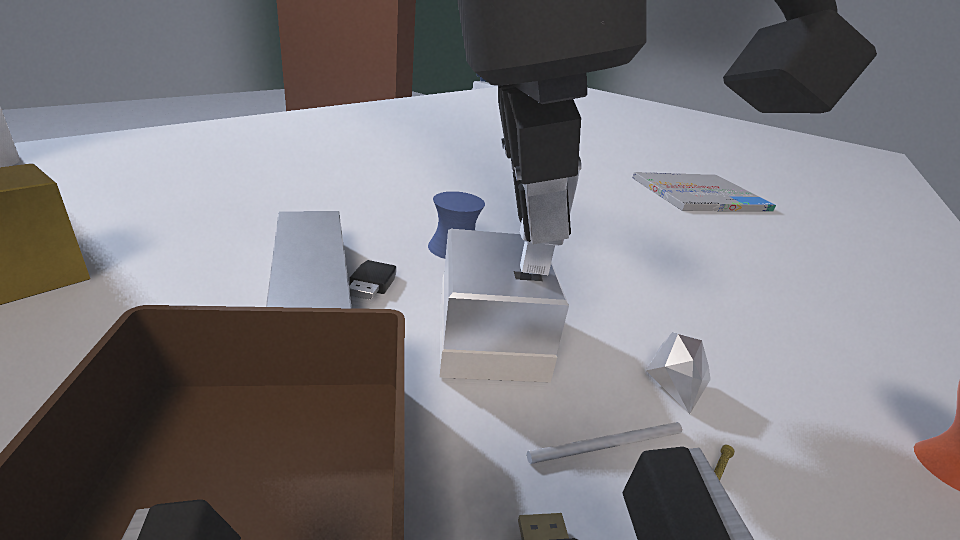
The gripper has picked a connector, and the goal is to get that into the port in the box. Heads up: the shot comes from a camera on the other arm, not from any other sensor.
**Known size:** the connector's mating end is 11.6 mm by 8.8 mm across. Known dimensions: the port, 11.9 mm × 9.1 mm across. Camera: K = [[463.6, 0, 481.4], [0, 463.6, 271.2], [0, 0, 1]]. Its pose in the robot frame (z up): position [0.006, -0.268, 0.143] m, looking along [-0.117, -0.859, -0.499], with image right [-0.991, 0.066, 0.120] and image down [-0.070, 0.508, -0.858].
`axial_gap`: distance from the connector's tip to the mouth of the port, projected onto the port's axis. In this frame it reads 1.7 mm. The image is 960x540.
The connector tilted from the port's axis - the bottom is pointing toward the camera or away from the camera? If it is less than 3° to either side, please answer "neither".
Toward
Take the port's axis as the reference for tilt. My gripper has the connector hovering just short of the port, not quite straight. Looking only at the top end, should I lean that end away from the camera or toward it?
Toward the camera.
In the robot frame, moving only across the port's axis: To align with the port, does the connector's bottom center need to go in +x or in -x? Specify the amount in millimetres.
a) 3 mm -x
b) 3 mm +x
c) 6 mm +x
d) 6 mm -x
b
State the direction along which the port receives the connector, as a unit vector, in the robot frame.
[0.00, 0.00, -1.00]
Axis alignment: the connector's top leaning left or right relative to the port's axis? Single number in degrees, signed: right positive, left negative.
1
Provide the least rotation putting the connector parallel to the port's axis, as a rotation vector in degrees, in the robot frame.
[-5, 2, 0]
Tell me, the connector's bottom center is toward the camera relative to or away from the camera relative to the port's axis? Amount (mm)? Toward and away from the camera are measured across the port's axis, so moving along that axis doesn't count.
Away, 3 mm
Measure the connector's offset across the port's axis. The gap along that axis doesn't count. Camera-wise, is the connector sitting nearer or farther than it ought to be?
farther
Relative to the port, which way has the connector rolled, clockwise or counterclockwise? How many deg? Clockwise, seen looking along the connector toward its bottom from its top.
Clockwise, 2°
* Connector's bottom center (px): (533, 270)
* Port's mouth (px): (528, 276)
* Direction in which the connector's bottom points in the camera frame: [-0.14, 0.89, 0.42]
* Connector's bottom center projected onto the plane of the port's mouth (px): (533, 274)
